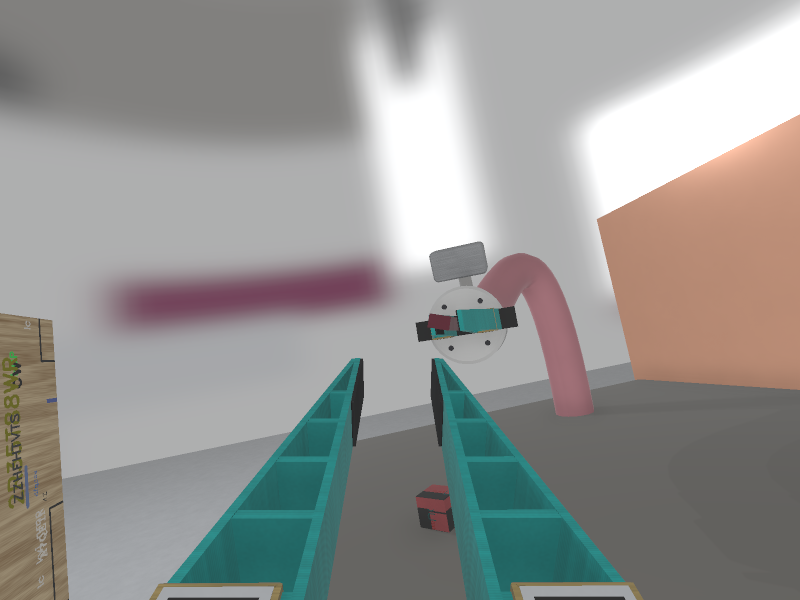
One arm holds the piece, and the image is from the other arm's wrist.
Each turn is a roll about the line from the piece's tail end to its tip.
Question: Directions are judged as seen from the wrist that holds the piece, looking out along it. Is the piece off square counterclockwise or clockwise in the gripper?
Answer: Counterclockwise

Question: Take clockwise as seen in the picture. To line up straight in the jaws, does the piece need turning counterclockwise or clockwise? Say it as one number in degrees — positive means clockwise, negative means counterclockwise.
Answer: -18

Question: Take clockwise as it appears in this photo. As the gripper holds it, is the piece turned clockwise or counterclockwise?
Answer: Clockwise

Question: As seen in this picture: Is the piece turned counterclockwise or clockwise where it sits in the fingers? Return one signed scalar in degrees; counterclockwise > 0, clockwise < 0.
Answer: -18
